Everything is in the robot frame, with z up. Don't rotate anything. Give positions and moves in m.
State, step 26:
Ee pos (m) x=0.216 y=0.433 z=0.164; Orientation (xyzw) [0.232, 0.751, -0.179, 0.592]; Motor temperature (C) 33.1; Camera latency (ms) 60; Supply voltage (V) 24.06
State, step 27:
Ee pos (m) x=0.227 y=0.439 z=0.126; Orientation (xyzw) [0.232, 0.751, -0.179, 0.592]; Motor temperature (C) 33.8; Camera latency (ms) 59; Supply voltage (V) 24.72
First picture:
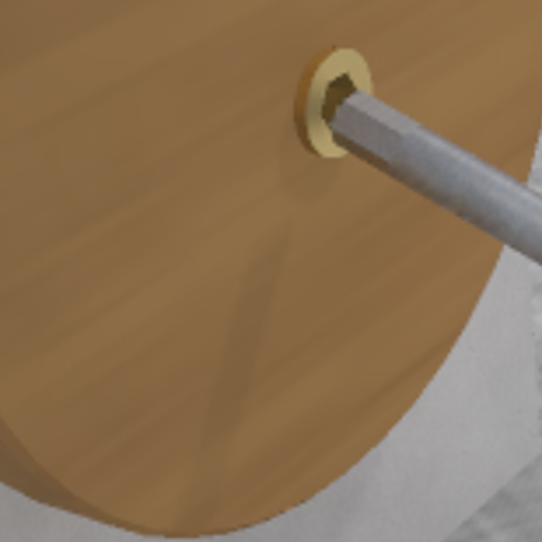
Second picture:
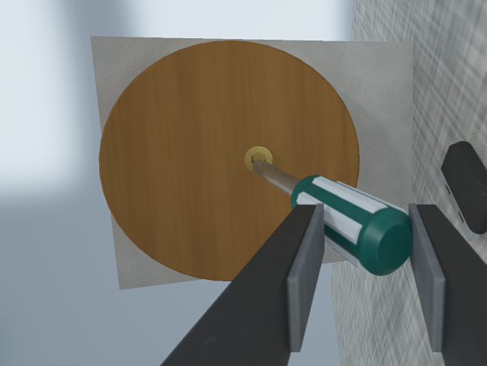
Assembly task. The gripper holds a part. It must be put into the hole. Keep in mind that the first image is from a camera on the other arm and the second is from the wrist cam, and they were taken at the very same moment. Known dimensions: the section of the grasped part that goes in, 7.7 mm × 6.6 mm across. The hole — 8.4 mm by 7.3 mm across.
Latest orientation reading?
[0.232, 0.751, -0.179, 0.592]
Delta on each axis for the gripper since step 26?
x=0.011 y=0.006 z=-0.038
